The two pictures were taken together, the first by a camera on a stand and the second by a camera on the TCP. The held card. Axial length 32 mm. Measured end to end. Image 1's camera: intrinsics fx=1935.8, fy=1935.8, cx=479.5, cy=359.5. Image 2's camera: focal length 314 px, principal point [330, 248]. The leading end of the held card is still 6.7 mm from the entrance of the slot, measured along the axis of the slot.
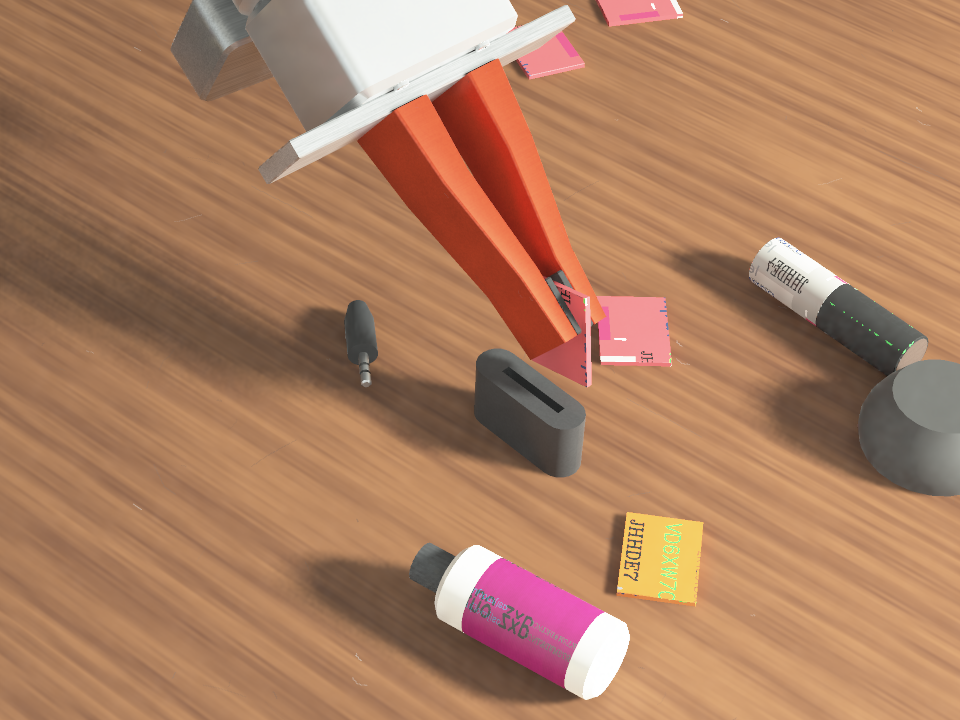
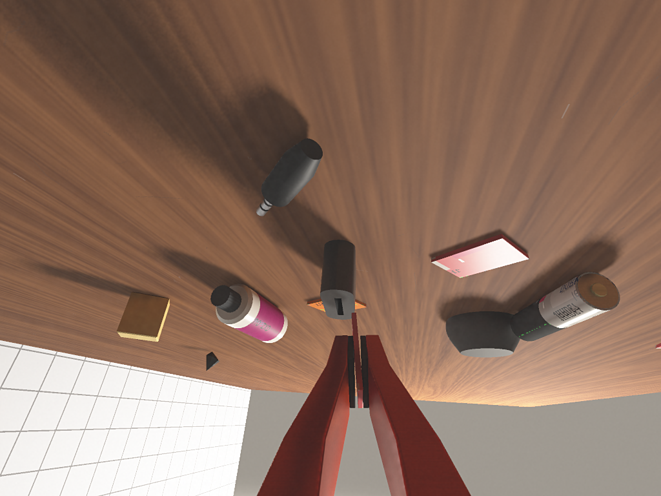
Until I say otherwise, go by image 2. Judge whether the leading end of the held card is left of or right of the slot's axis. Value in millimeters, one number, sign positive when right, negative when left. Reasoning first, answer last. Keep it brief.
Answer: Leading end at [354, 325], slot at [339, 307]
Gap along the axis ≈ 6.7 mm
Pushed straight in, it lands at [354, 311]
Its miss has a component of 15.5 px right
Scale that way ≈ 2.16 px/mm
Offset = 15.5 / 2.16 = 7.2 mm
Answer: 7.2

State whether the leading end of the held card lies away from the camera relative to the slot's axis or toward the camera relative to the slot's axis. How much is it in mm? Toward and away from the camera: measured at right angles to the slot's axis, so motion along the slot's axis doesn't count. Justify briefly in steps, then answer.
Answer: Image 2: leading end at [354, 325], slot at [339, 307]
Image 1: leading end at [561, 373], slot at [533, 389]
Let g be the gap along the axis, d the offset away from image 2's camera, and s the offset to the right in image 2
s ≈ 7.2 mm
In image 2 it looks 7.8 mm out along the axis: 0.95 g + 0.3 d - 0.01 s = 7.8
In image 1 it looks 5.9 mm out along the axis: 0.69 g - 0.5 d + 0.52 s = 5.9
Solving: g = 6.7 mm, d = 5.0 mm
Answer: away, 5.0 mm

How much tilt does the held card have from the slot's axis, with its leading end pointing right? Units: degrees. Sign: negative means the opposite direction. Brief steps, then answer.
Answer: Leading end at [354, 325]
30 mm back along its center line: [360, 394]
If it were straight, that would be at [351, 397]
The difference has a component of 7.4 px right
At about 2.47 px/mm, that's 7.4 / 2.47 = 3.0 mm
Its tail end leans asin(3.0 / 30) = 6° that way, so its leading end points left
Answer: -6

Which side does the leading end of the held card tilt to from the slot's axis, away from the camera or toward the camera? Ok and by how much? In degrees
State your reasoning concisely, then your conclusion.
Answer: If it were straight, the held card would be seen about 76° from end-on
It's seen about 63° from end-on
Its tail end leans 76 - 63 = 13° toward the camera, so its leading end points away from the camera
Answer: away, 13°
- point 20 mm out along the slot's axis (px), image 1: [536, 345]
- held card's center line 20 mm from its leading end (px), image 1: [559, 318]
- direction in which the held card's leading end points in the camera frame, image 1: [0.05, 0.85, 0.53]
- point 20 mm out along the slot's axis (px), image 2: [336, 352]
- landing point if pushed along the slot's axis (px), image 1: [560, 387]

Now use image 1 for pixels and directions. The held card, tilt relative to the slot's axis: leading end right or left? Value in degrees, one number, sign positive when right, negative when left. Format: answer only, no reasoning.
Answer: 6

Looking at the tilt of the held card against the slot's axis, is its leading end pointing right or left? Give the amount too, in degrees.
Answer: right, 6°

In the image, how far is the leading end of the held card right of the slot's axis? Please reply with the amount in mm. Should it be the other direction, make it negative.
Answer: 8.5

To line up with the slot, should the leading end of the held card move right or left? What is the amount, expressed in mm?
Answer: left, 8.5 mm

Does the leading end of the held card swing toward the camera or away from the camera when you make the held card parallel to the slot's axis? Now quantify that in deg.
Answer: away, 13°

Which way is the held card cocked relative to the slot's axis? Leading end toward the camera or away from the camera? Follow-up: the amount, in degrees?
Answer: toward, 13°
